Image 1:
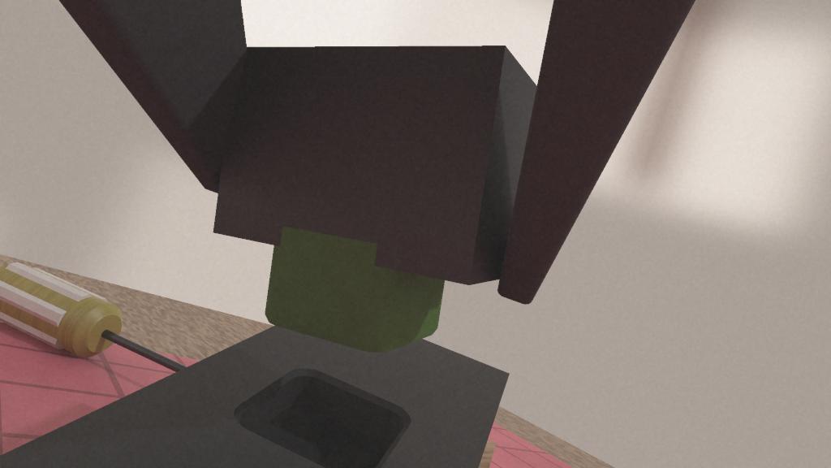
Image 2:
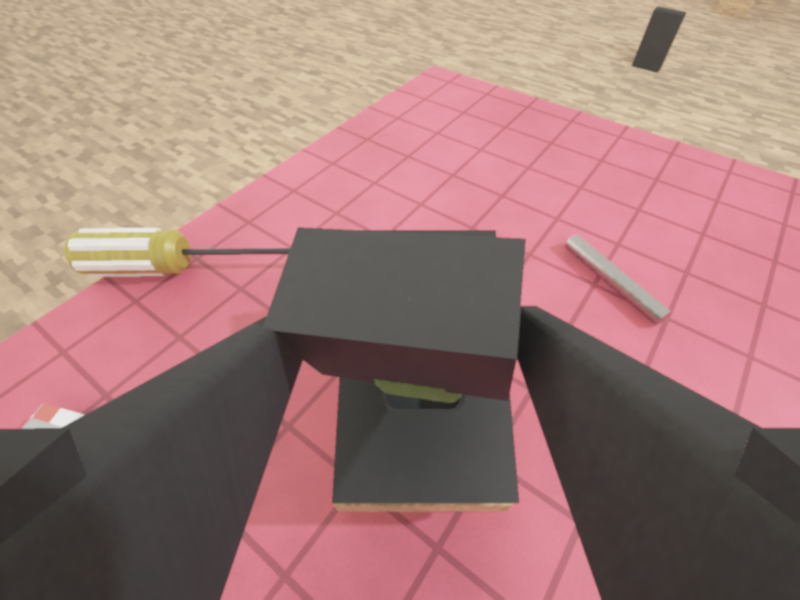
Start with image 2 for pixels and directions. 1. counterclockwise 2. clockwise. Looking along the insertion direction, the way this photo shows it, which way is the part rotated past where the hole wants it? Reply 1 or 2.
2
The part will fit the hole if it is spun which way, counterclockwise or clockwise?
counterclockwise
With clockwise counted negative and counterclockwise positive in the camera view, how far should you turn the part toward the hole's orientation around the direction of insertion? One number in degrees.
+10°
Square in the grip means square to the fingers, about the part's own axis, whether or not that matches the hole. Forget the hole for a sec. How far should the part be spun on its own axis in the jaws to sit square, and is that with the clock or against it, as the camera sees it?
10 degrees against the clock
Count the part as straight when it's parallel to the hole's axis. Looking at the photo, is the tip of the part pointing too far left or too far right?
It's pointing too far right.
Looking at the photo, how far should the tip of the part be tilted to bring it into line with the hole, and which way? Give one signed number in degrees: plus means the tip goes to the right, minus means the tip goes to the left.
-10°
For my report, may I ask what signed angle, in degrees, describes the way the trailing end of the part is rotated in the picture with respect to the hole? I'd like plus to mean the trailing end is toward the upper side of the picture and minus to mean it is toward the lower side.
+5°
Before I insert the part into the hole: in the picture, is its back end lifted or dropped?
Lifted
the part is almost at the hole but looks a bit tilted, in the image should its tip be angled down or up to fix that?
its tip should be angled up.
